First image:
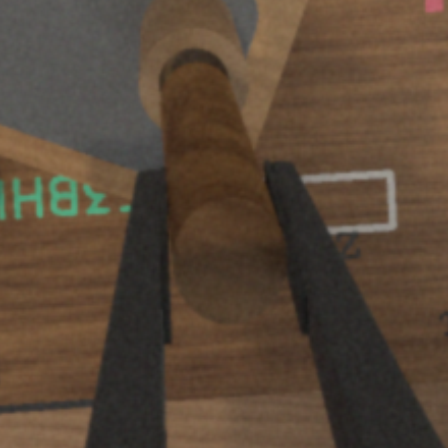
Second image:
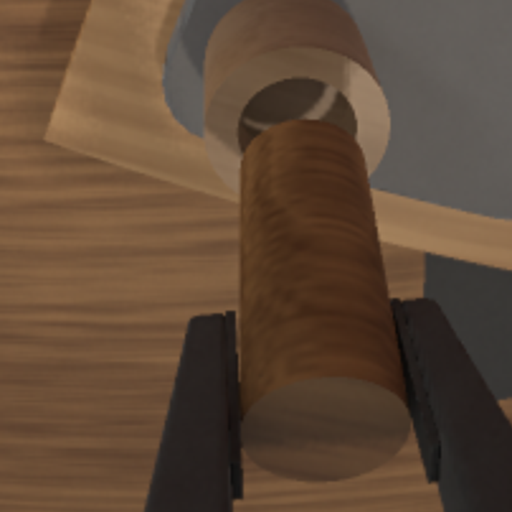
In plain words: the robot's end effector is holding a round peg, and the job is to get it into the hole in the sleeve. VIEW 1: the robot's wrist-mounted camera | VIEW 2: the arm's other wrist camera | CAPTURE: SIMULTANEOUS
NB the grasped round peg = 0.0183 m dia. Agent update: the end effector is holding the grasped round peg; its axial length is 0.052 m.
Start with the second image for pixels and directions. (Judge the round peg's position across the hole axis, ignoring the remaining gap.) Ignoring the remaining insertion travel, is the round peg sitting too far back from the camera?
Yes.
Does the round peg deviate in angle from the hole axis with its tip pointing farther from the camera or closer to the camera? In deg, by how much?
Closer, 7°
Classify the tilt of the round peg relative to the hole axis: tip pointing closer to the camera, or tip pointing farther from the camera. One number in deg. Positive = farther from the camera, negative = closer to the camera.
-7
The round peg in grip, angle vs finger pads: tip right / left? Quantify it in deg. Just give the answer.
Right, 2°
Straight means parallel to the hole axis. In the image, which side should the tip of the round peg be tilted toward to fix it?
Left
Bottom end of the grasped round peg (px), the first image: (196, 102)
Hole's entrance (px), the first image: (194, 83)
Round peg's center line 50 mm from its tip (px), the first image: (228, 250)
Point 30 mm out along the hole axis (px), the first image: (204, 165)
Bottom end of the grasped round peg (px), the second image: (302, 170)
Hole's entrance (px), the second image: (297, 131)
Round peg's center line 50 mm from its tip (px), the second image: (324, 419)
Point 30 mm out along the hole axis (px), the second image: (314, 229)
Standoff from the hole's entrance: 0.010 m
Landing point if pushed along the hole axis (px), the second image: (297, 139)
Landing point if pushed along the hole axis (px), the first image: (193, 78)
